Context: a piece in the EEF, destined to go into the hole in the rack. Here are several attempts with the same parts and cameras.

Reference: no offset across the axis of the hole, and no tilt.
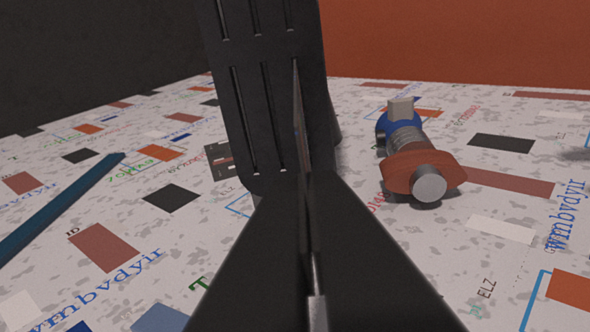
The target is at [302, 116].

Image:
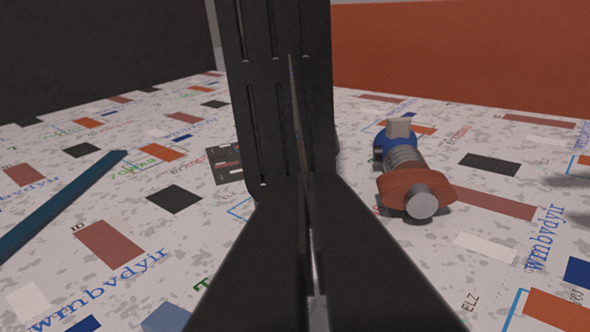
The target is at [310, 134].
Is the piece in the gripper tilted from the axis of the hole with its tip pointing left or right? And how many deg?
Left, 1.6°
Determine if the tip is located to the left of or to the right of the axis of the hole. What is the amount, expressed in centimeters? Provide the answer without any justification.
Left, 0.6 cm
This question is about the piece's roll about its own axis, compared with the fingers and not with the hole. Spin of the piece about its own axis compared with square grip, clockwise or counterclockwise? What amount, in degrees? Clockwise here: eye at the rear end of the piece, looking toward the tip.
0.0°
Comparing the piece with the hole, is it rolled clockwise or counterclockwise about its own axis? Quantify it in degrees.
Counterclockwise, 3.8°
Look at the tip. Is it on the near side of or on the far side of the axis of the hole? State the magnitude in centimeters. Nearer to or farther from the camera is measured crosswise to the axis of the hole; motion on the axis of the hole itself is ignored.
Near side, 1.6 cm

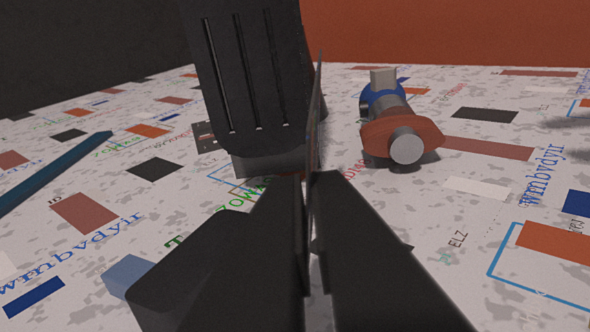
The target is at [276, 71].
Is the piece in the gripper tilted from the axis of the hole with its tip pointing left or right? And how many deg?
Right, 5.8°
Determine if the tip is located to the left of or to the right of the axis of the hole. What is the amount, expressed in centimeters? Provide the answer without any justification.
Right, 2.0 cm
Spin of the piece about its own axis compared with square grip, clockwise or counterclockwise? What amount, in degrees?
Clockwise, 8.1°
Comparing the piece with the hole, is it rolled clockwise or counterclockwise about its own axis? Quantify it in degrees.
Clockwise, 8.3°
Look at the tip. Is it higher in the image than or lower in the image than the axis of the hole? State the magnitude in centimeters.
Lower, 1.5 cm

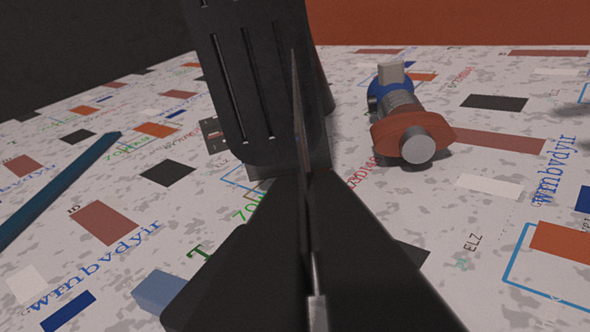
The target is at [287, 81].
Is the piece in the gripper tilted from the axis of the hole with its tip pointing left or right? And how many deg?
0.0°
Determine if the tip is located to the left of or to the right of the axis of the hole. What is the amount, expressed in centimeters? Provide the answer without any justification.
Right, 0.6 cm
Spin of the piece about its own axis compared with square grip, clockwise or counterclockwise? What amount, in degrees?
0.0°
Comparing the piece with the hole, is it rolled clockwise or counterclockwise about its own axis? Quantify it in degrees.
Clockwise, 2.7°
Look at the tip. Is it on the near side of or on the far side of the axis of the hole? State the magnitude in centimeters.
Far side, 0.9 cm

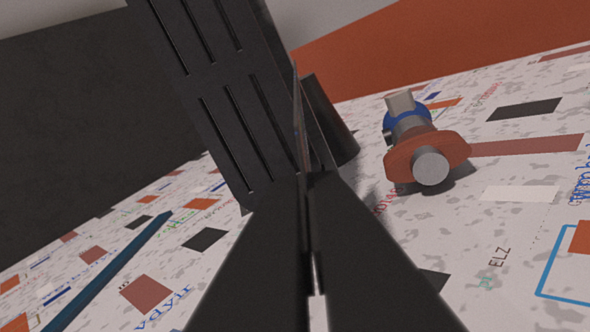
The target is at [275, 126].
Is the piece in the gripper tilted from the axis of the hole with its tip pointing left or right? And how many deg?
Left, 5.2°
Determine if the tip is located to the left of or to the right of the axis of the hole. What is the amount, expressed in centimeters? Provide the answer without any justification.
Right, 1.4 cm
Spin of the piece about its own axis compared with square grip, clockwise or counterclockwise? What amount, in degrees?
0.0°
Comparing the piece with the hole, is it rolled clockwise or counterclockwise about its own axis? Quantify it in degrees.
Clockwise, 16.2°
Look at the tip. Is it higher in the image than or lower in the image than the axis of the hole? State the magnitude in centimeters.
Higher, 0.6 cm

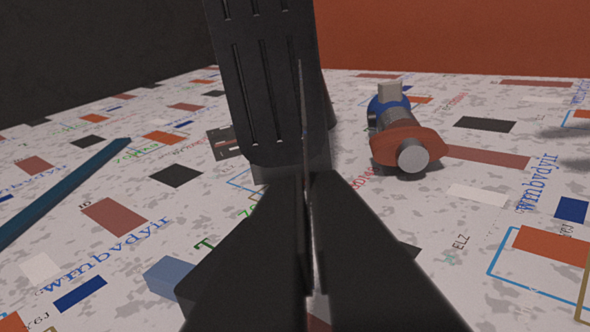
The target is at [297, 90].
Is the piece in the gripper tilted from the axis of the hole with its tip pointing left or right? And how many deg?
0.0°
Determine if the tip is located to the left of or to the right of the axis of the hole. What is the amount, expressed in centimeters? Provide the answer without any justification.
Right, 0.2 cm
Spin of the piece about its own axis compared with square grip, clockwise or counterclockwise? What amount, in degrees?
Clockwise, 5.1°
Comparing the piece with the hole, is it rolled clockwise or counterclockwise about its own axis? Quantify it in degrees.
Clockwise, 5.1°
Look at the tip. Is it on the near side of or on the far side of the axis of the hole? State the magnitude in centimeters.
Far side, 0.6 cm

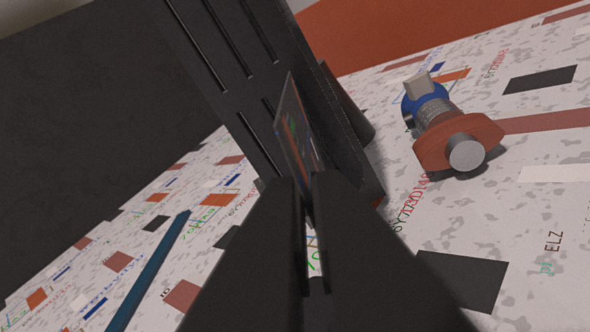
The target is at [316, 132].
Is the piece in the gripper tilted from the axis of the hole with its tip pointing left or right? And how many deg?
Right, 0.9°
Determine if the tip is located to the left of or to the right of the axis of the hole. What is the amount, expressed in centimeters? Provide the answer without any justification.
Left, 0.3 cm
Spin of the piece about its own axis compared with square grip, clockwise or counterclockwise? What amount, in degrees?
Counterclockwise, 11.3°
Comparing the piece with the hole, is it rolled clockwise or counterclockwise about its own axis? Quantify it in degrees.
Clockwise, 9.6°
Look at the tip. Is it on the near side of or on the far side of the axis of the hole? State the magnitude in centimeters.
Near side, 0.6 cm

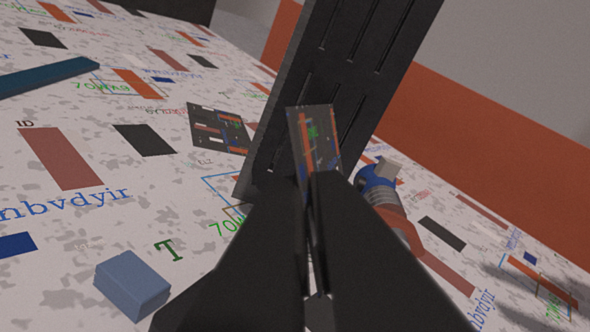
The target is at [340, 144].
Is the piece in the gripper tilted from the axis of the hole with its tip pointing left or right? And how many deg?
Right, 8.4°
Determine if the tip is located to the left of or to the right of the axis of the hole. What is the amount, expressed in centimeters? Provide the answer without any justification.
Left, 0.2 cm
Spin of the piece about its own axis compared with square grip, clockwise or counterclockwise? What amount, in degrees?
Counterclockwise, 1.6°
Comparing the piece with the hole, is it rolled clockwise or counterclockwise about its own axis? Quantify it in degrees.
Counterclockwise, 34.0°
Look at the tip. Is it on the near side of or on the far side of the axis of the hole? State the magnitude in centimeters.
Far side, 0.3 cm
